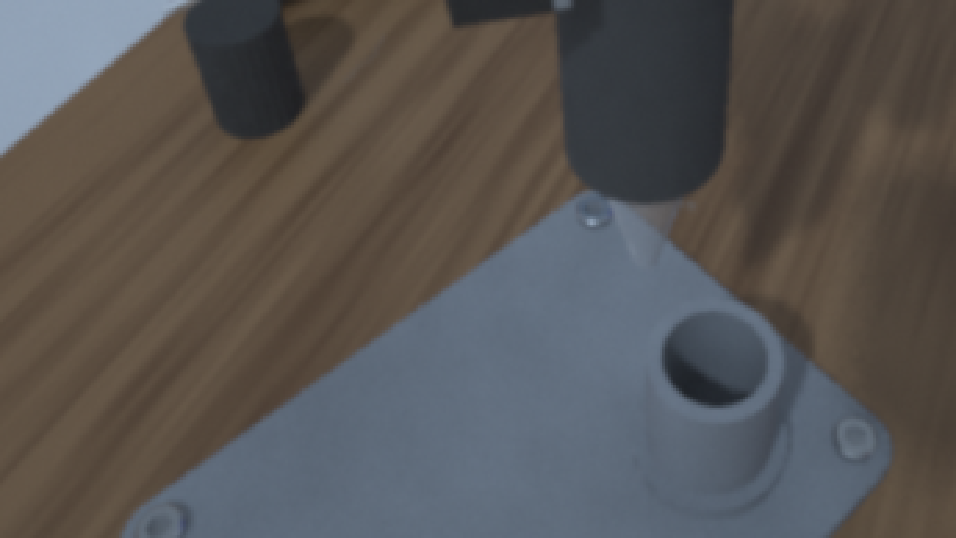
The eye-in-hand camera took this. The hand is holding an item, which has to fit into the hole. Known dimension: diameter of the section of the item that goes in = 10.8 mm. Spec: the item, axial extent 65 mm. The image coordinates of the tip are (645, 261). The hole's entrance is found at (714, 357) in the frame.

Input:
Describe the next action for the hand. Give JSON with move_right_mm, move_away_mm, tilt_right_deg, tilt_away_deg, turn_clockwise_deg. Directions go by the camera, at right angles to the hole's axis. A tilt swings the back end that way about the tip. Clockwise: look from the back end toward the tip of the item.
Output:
{"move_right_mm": 8.5, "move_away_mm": 5.7, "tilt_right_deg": 0, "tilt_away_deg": -1, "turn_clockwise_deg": 0}
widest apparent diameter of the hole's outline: 107 px
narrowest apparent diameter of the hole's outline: 95 px
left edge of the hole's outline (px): (661, 354)
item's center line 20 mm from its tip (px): (644, 131)
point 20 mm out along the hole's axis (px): (721, 261)
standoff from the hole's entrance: 0.0273 m
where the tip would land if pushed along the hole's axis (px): (645, 395)
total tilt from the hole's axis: 1 deg
